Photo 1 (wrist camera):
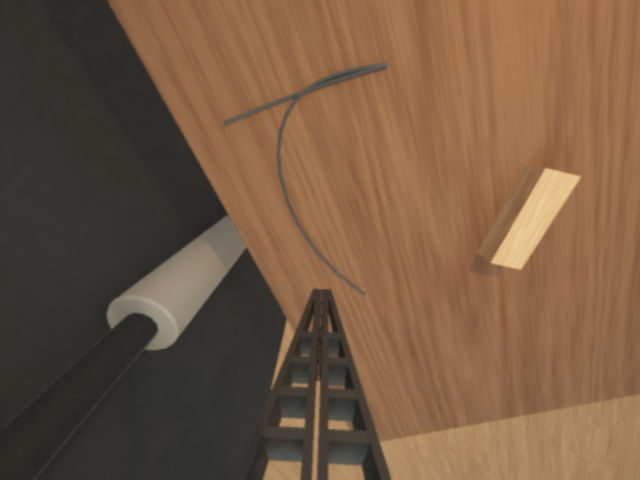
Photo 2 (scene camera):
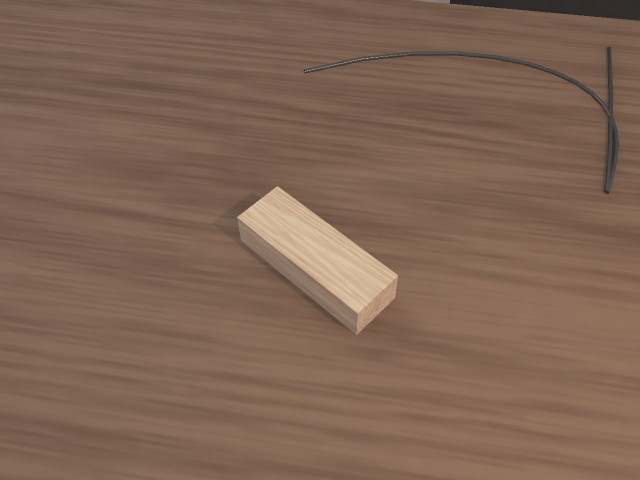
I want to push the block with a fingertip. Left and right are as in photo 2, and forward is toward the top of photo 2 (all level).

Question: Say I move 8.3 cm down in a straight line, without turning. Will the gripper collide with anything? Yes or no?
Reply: No
